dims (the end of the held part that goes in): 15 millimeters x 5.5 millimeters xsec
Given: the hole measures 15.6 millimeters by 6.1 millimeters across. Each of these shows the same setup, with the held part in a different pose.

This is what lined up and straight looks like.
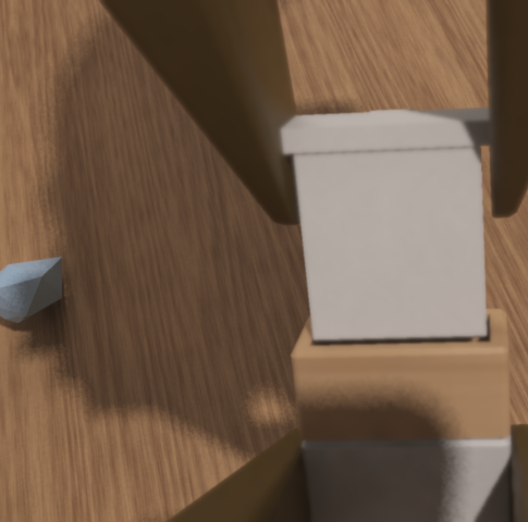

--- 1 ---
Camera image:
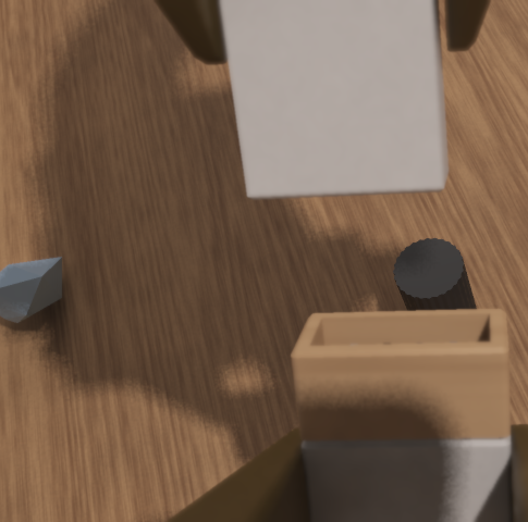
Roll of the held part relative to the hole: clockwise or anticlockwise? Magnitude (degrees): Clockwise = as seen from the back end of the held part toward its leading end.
2° clockwise
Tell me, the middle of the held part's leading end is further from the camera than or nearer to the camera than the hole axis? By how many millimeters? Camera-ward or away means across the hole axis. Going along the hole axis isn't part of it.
4.6 mm nearer
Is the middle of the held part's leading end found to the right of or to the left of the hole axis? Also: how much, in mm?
3.4 mm left
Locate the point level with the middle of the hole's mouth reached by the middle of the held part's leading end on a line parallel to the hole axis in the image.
(365, 354)
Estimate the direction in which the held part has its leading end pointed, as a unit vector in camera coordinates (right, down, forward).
[0.07, 0.94, 0.34]

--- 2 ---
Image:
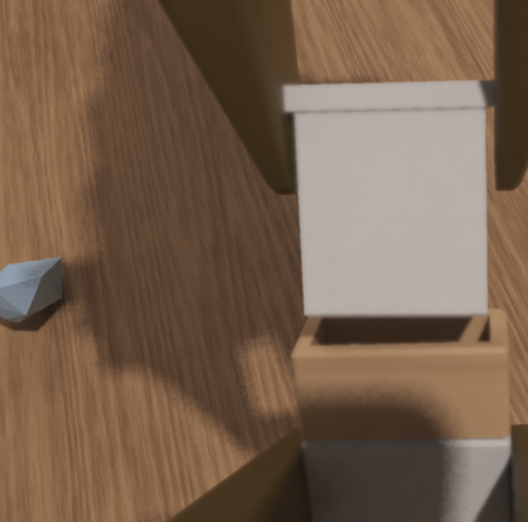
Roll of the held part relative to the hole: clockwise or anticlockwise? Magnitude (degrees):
1° clockwise
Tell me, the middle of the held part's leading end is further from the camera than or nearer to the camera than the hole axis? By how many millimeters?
3.0 mm nearer
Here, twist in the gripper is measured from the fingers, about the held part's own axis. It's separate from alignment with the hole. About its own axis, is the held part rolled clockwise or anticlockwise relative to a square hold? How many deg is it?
1° clockwise
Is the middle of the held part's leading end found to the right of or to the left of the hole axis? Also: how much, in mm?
0.2 mm left
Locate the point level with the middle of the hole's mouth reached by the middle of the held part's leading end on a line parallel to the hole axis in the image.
(401, 343)
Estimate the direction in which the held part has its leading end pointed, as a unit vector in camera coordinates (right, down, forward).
[0.02, 0.98, 0.18]

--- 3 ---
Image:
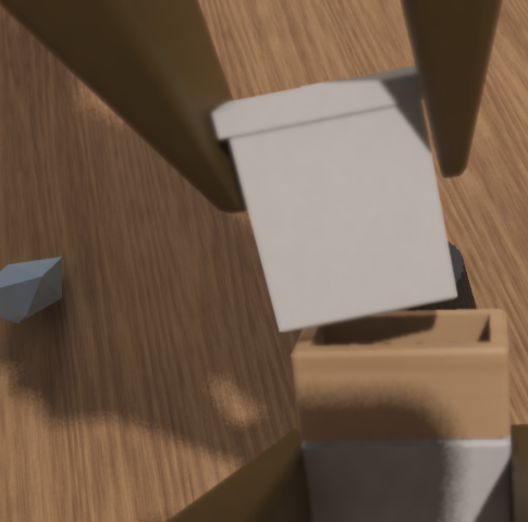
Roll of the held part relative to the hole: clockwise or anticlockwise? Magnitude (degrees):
8° anticlockwise
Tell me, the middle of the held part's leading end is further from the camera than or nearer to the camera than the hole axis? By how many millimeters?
1.8 mm nearer
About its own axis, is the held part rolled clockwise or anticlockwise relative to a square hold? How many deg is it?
8° anticlockwise
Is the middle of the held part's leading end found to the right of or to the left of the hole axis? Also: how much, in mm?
2.7 mm left
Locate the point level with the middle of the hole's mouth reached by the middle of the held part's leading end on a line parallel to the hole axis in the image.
(371, 340)
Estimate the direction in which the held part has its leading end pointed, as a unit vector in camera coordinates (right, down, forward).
[0.18, 0.93, 0.32]

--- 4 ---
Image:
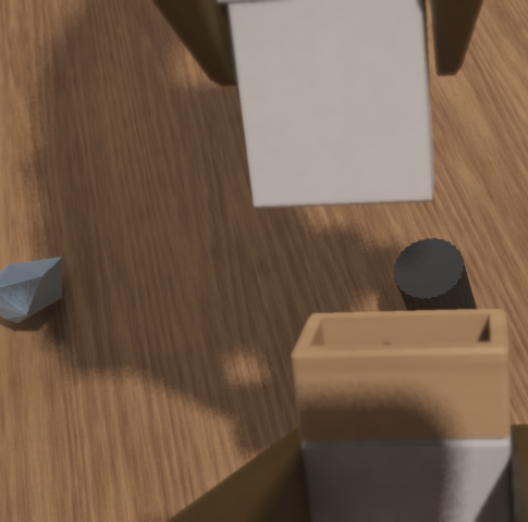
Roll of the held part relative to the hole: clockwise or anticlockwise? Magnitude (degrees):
0°
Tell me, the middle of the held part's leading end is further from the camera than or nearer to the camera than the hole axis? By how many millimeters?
2.0 mm further
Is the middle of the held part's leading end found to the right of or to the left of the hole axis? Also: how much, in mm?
3.9 mm left
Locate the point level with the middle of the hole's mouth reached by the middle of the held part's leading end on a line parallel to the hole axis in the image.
(358, 323)
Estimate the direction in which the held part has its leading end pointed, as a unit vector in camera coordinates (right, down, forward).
[0.05, 0.94, 0.34]

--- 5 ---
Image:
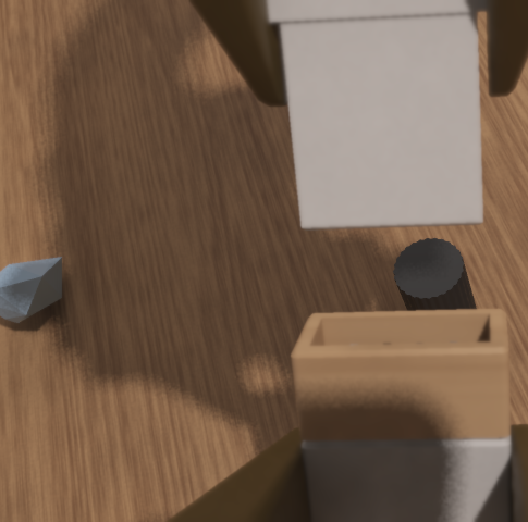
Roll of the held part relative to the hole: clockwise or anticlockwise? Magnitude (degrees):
0°
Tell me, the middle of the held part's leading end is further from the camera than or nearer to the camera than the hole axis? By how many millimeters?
0.0 mm
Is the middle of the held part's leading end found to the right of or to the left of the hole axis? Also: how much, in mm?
0.0 mm
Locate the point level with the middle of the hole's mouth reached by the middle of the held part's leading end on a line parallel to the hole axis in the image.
(402, 329)
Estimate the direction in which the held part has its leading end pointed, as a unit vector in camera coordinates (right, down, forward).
[0.05, 0.94, 0.34]

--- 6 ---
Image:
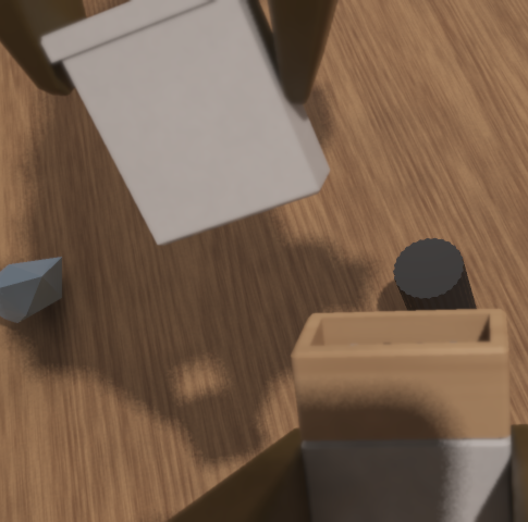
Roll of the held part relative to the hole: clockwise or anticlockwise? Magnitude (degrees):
1° clockwise
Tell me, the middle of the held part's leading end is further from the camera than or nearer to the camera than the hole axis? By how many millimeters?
2.8 mm further
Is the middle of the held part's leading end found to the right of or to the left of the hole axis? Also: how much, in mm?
12.5 mm left
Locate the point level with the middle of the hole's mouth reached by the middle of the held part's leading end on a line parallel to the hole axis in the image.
(262, 331)
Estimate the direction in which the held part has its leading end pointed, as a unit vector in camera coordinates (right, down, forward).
[0.34, 0.87, 0.36]

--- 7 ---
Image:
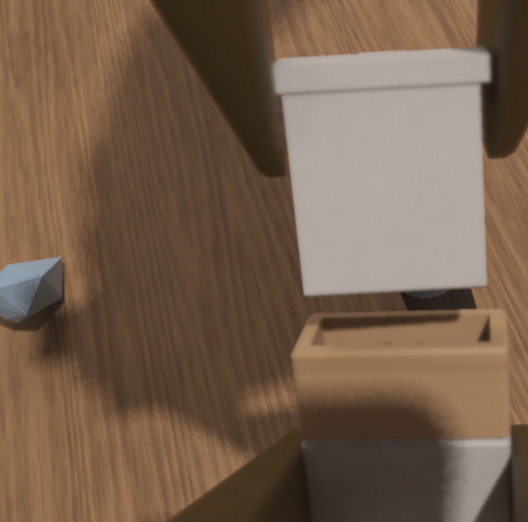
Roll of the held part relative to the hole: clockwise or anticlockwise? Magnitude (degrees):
3° anticlockwise
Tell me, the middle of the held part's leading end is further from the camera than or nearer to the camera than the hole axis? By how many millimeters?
1.9 mm nearer
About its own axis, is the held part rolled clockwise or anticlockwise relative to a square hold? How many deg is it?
8° clockwise
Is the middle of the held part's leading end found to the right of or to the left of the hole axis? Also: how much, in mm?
0.2 mm left
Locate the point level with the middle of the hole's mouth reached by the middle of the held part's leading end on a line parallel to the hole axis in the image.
(400, 338)
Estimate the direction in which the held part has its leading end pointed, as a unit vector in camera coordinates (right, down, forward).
[0.06, 0.94, 0.33]
